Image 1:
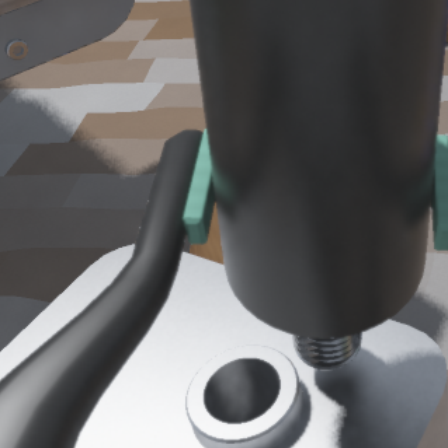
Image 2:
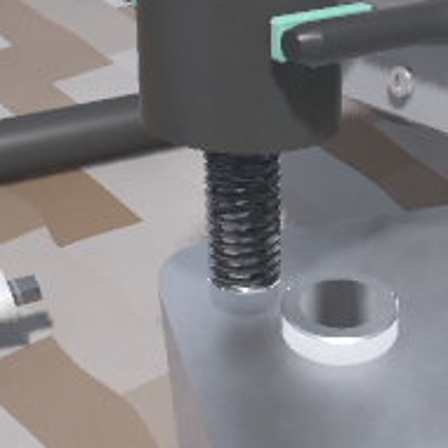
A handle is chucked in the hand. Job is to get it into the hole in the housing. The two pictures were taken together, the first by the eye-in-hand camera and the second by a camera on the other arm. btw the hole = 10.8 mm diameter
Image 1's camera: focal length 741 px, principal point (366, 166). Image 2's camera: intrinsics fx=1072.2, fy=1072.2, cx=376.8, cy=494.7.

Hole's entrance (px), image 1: (242, 389)
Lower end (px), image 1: (327, 340)
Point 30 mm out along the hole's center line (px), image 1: (190, 230)
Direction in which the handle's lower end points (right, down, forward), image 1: [-0.03, 0.69, 0.72]
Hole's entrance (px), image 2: (340, 303)
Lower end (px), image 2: (244, 278)
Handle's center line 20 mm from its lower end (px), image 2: (242, 129)
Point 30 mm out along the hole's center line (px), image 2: (345, 89)
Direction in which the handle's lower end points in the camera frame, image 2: [-0.06, 0.80, 0.60]
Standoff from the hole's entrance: 1.0 mm
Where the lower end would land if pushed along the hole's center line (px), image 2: (244, 284)
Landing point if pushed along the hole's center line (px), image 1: (328, 345)

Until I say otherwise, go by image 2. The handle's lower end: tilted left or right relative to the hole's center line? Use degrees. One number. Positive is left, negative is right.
1

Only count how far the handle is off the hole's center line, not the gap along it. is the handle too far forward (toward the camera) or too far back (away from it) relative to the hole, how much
too far back, 4.1 mm

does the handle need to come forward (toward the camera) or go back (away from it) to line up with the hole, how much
forward, 4.1 mm

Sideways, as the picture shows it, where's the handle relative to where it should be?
Too far left

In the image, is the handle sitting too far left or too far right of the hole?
Left

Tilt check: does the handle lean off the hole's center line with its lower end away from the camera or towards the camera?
Towards

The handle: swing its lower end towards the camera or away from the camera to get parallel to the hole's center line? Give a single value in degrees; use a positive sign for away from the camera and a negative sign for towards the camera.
10

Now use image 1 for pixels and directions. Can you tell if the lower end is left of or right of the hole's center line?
Right
